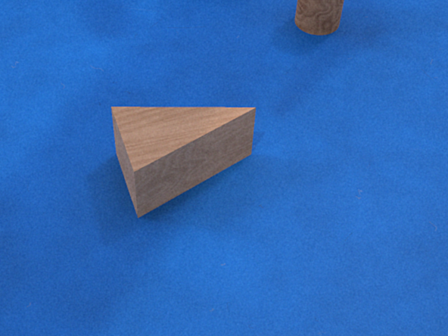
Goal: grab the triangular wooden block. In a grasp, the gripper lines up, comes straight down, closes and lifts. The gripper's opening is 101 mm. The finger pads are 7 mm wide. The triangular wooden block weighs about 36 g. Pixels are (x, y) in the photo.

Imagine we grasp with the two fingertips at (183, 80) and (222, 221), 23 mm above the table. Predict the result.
It's held firmly, and lifts cleanly.
